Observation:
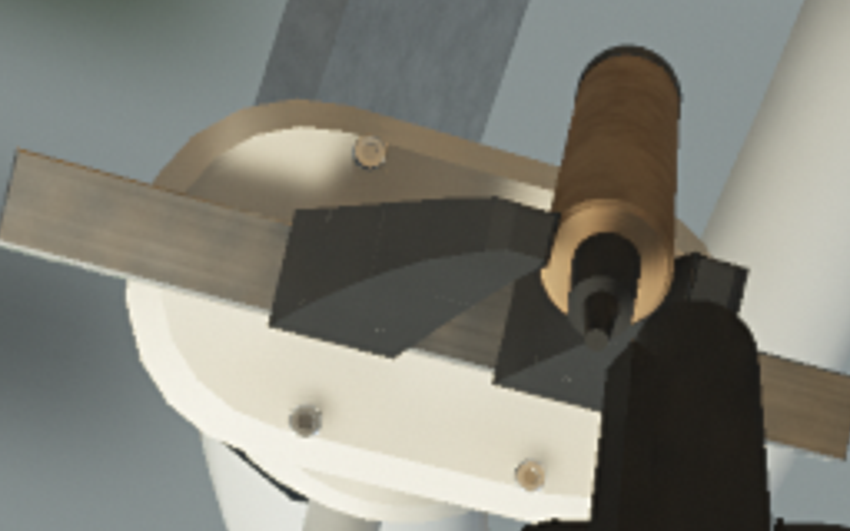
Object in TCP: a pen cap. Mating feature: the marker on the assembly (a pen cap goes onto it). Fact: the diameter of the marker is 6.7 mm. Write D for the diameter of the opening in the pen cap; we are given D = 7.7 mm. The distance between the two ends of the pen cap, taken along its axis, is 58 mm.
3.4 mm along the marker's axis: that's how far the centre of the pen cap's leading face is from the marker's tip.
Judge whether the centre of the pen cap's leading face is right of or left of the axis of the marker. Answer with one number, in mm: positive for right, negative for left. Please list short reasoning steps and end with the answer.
Leading end at (694, 359), marker at (596, 340)
Gap along the axis ≈ 3.4 mm
Pushed straight on, it lands at (695, 345)
Its miss has a component of 98.6 px right
Scale that way ≈ 11.67 px/mm
Offset = 98.6 / 11.67 = 8.4 mm
Answer: 8.4
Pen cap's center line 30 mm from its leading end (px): (694, 508)
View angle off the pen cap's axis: 20°
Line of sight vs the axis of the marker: 21°
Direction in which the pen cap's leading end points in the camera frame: [0.00, -0.44, 0.90]
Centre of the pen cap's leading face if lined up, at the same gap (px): (594, 354)
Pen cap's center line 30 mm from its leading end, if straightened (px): (693, 512)
